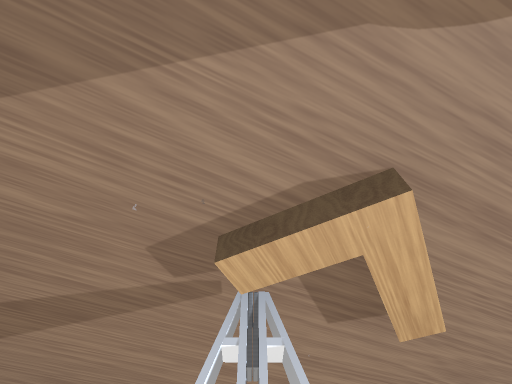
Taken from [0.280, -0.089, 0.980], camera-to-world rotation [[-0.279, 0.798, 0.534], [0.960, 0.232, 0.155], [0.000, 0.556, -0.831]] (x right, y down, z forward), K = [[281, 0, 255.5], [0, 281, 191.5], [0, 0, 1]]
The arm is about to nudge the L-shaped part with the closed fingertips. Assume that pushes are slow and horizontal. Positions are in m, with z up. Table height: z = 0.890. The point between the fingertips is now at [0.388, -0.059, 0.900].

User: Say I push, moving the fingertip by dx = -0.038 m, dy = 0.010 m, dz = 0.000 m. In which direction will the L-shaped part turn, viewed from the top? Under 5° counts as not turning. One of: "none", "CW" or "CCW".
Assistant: CW
